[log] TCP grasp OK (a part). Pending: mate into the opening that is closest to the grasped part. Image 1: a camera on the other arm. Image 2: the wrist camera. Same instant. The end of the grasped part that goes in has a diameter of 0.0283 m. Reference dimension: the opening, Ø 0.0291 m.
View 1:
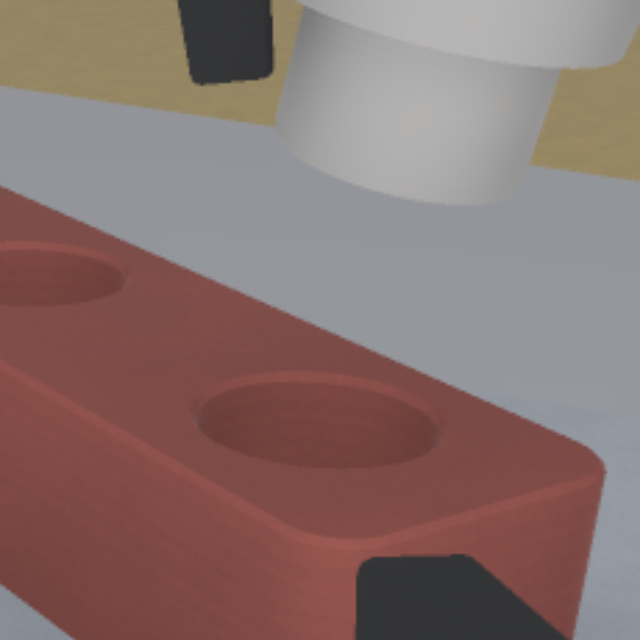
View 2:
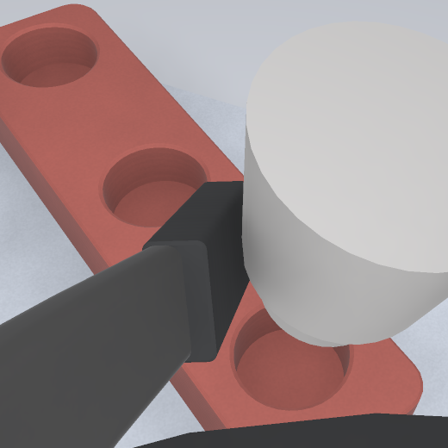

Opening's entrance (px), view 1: [317, 417]
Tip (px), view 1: [395, 158]
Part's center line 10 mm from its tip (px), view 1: [421, 70]
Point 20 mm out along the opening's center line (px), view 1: [335, 255]
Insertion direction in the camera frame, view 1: [-0.01, 0.87, 0.50]
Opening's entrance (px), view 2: [292, 350]
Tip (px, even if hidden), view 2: [323, 287]
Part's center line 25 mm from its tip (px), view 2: [354, 227]
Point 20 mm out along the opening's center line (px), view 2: [295, 312]
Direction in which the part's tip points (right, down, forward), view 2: [-0.29, 0.53, 0.80]
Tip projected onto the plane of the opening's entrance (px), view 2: [314, 350]
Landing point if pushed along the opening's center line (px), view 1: [363, 419]
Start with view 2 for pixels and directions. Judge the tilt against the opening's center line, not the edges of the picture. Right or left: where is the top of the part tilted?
right
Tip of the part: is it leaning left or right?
Left.
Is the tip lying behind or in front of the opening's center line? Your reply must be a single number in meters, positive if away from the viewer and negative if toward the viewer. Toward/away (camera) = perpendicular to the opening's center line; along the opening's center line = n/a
0.000
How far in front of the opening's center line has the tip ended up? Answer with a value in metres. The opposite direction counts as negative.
0.000
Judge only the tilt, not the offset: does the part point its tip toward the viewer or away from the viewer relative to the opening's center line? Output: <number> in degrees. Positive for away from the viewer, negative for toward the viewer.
3
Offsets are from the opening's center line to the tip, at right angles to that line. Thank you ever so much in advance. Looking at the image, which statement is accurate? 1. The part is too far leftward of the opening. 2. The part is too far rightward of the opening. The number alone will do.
2
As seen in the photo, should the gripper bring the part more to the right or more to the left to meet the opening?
It should bring it more to the left.
